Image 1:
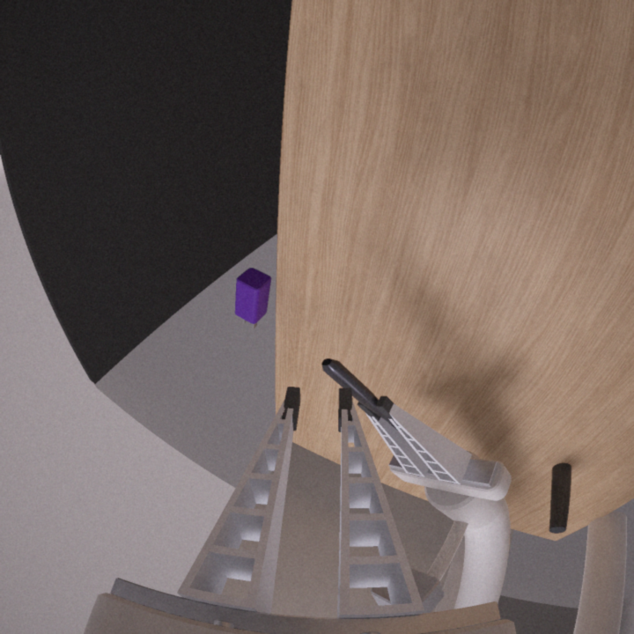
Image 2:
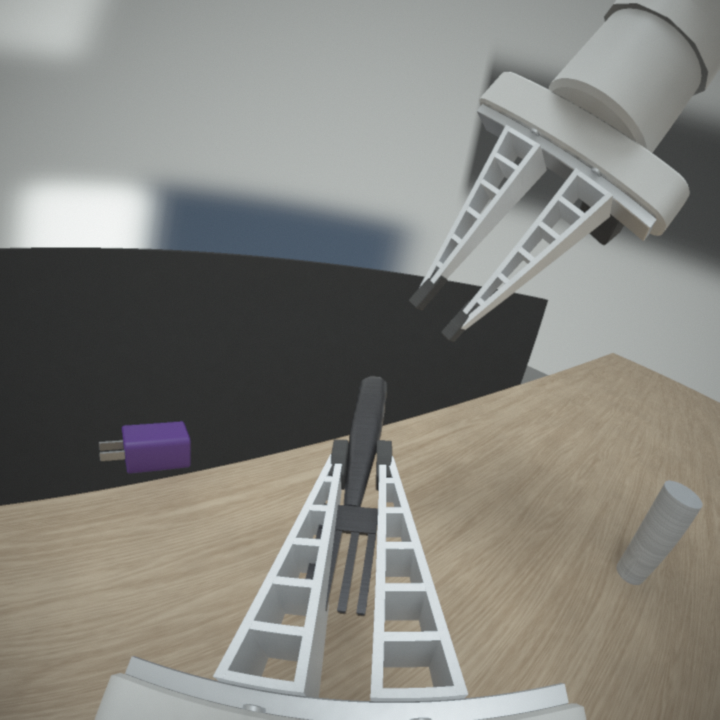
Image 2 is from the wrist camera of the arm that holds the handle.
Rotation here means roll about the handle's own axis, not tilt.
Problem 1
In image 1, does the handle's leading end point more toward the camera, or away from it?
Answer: toward
